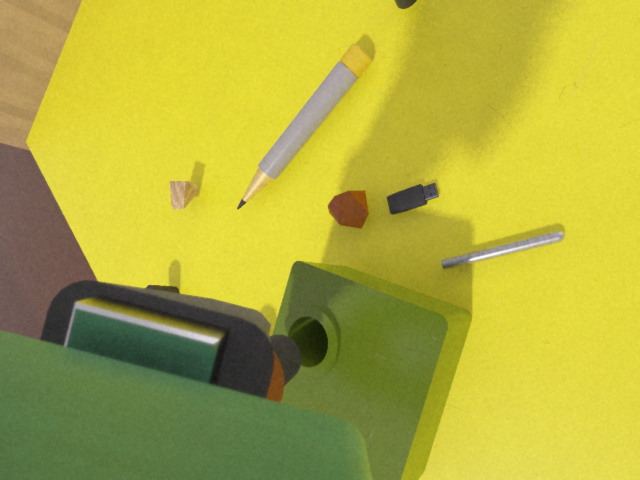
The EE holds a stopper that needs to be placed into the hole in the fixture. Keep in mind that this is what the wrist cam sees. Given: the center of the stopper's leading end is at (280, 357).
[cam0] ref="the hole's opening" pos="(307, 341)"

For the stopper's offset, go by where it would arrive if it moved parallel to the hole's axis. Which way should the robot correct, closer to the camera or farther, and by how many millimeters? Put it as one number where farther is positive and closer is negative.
-6 mm

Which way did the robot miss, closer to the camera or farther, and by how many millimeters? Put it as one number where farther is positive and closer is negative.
+6 mm

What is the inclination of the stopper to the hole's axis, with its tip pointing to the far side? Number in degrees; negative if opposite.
11

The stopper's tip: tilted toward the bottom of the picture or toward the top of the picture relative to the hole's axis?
up

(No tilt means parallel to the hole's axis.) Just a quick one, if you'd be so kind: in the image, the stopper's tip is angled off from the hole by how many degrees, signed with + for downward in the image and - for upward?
-8°
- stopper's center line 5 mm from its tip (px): (274, 360)
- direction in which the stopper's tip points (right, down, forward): [0.35, 0.04, 0.94]
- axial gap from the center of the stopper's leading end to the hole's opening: 0.014 m
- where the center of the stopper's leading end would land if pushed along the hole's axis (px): (299, 352)
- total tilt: 13°
